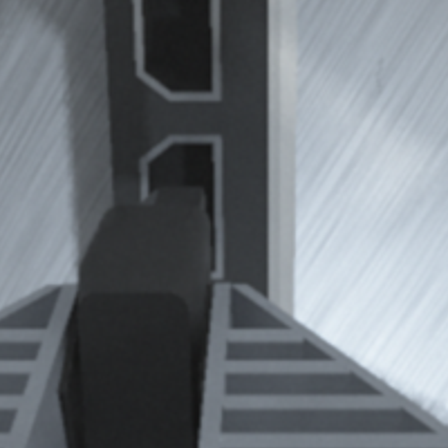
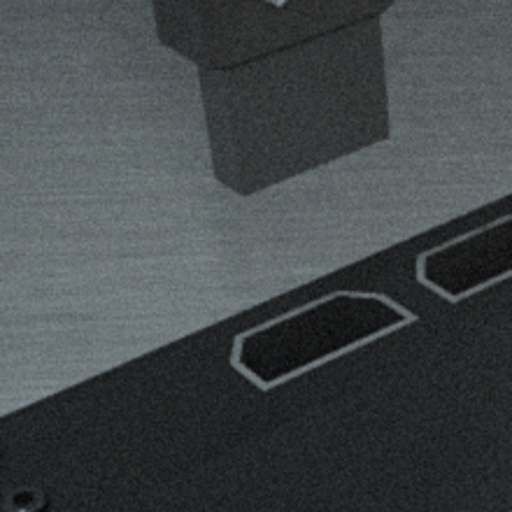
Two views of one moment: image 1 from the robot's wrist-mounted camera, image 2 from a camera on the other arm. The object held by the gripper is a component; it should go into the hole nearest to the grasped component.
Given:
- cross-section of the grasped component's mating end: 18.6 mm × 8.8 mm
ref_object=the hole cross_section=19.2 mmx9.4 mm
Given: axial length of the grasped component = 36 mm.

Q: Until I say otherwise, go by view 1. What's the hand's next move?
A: It's lined up and straight, so guide it straight in.
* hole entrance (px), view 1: (182, 208)
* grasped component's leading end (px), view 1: (169, 259)
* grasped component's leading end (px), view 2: (294, 153)
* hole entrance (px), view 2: (315, 333)
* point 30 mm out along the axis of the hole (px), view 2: (284, 89)
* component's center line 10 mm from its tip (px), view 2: (283, 64)
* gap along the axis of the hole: 22.6 mm
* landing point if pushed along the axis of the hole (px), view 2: (316, 333)
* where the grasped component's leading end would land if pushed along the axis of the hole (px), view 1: (182, 207)
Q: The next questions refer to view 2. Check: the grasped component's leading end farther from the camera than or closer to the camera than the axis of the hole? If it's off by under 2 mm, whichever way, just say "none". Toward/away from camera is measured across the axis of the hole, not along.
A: none
